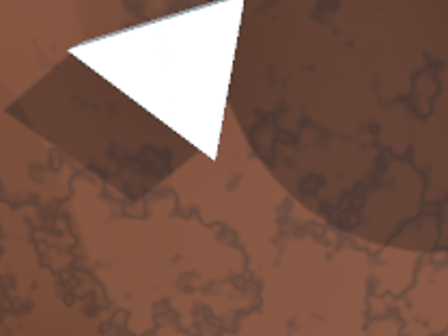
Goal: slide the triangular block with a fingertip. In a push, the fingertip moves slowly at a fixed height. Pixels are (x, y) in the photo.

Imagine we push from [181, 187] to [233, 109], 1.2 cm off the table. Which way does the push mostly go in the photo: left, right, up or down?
up

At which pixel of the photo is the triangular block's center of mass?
[177, 65]

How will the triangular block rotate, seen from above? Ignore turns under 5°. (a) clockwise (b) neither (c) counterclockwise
c
